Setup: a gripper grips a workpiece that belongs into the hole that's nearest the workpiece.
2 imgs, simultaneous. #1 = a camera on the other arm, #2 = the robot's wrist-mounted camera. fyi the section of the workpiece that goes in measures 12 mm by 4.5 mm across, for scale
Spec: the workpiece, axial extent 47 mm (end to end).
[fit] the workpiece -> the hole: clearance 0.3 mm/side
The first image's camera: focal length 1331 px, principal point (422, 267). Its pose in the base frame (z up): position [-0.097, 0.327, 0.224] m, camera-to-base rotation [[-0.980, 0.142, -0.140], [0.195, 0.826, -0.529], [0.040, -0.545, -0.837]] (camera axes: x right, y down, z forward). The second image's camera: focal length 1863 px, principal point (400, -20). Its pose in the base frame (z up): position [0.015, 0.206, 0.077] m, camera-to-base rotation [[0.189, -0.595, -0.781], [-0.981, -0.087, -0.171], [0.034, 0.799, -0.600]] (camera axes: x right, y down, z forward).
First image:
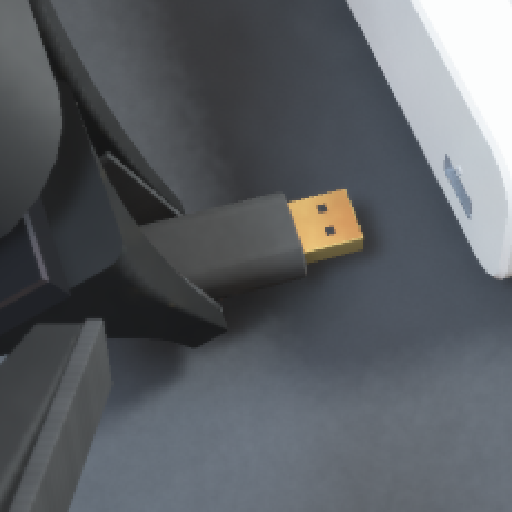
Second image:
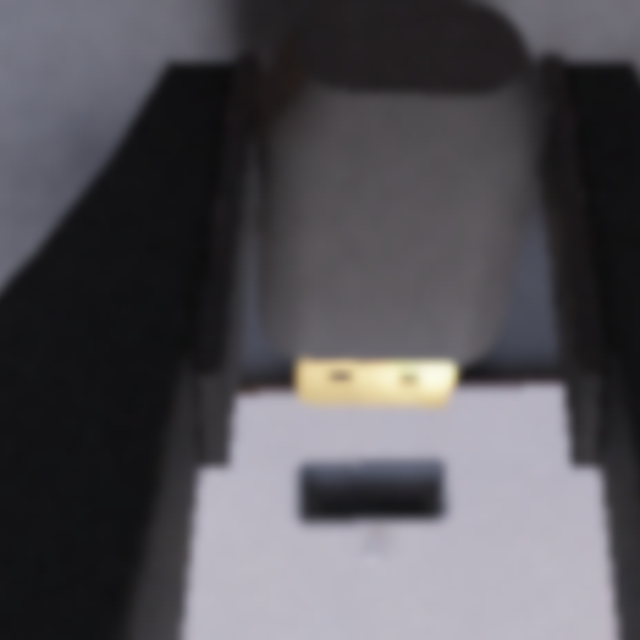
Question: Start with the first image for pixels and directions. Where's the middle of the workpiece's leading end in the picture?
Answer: (354, 219)
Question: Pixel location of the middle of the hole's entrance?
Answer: (458, 186)
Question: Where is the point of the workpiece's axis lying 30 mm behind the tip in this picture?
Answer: (202, 256)
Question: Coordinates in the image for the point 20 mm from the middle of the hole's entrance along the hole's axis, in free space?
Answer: (363, 215)
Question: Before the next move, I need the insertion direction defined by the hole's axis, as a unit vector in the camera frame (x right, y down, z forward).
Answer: [0.93, -0.29, 0.24]
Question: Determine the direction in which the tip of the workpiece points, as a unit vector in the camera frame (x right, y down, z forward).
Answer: [0.95, -0.25, 0.21]
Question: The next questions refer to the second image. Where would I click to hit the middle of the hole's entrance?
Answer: (371, 491)
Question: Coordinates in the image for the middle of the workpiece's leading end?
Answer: (372, 380)
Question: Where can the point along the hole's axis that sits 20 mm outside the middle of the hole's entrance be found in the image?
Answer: (369, 397)
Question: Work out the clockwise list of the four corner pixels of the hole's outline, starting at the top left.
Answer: (301, 466), (441, 462), (443, 517), (301, 521)
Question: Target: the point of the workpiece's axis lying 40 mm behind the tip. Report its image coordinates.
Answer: (403, 110)
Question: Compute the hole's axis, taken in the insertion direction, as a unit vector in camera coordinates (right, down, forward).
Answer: [0.00, 0.60, 0.80]
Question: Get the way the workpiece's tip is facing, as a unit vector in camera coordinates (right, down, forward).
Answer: [-0.06, 0.60, 0.80]
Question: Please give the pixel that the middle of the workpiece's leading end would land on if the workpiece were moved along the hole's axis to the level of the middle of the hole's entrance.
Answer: (375, 484)
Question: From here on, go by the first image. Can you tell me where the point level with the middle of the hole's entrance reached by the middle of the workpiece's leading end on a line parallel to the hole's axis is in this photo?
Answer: (457, 187)
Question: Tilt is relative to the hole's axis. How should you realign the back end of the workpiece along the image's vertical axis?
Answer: Tilt it down
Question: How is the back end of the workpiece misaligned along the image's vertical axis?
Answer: Tilted up
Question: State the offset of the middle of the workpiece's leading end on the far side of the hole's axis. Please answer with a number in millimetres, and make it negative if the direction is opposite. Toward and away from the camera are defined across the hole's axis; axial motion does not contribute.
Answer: 0.7
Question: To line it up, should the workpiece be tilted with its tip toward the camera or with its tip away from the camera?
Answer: Tilt it 2° with its tip away from the camera.
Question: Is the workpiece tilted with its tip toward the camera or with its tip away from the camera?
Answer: It's tilted 2° with its tip toward the camera.
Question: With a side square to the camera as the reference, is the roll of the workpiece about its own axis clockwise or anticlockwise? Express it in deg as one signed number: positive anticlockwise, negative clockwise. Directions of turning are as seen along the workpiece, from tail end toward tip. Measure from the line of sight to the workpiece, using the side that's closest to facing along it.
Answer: 32
